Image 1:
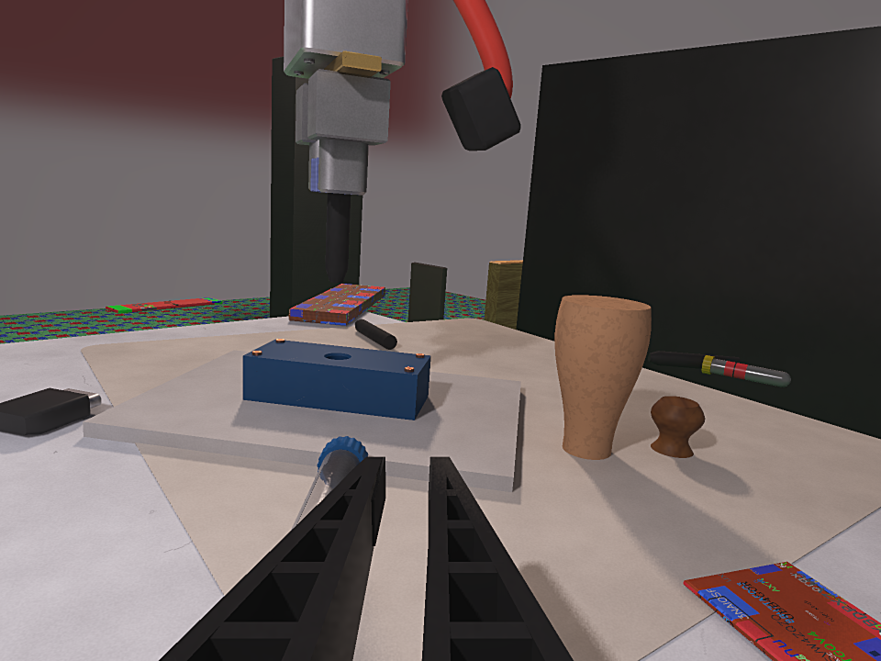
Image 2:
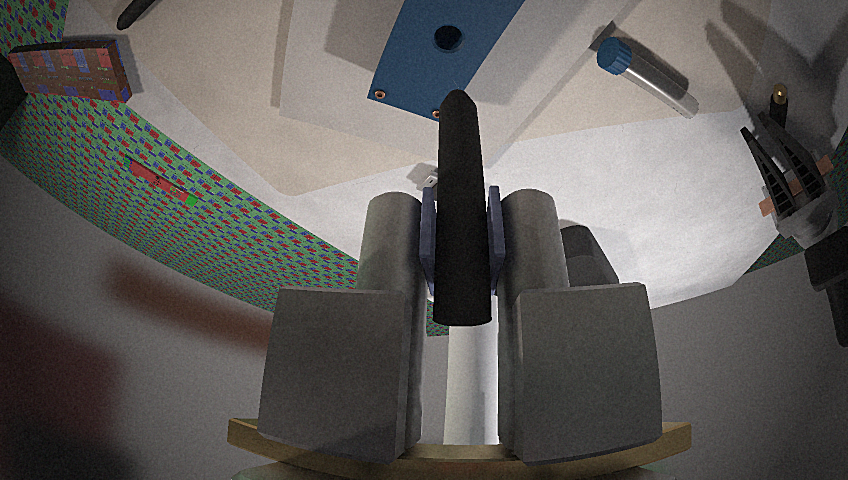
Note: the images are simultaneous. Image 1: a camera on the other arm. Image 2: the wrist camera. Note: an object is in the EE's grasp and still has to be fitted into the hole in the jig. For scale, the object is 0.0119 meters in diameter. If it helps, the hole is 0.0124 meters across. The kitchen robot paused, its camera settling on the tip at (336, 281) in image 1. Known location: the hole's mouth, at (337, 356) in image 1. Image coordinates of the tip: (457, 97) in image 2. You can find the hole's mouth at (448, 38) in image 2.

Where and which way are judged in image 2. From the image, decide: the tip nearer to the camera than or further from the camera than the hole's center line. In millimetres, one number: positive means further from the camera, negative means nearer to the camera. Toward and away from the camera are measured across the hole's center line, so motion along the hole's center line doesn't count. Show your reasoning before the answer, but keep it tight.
Image 2: tip at (457, 97), hole at (448, 38)
Image 1: tip at (336, 281), hole at (337, 356)
Let g be the gap along the axis, d the offset away from image 2's camera, and s the offset to the right in image 2
s ≈ 2.5 mm
In image 2 it looks 19.9 mm out along the axis: 0.42 g + 0.91 d - 0.02 s = 19.9
In image 1 it looks 39.4 mm out along the axis: 0.97 g - 0.05 d - 0.25 s = 39.4
Solving: g = 41.4 mm, d = 2.8 mm
Final answer: +2.8
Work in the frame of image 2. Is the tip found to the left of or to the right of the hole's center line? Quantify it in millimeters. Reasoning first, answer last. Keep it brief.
Tip at (457, 97), hole at (448, 38)
Gap along the axis ≈ 41.5 mm
Pushed straight in, it lands at (454, 44)
Its miss has a component of 5.9 px to the right
Scale that way ≈ 2.33 px/mm
Offset = 5.9 / 2.33 = 2.5 mm
Final answer: 2.5 mm right
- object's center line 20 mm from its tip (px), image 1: (337, 243)
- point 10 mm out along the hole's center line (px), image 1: (338, 338)
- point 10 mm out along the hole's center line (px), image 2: (448, 48)
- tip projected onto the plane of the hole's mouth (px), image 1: (333, 357)
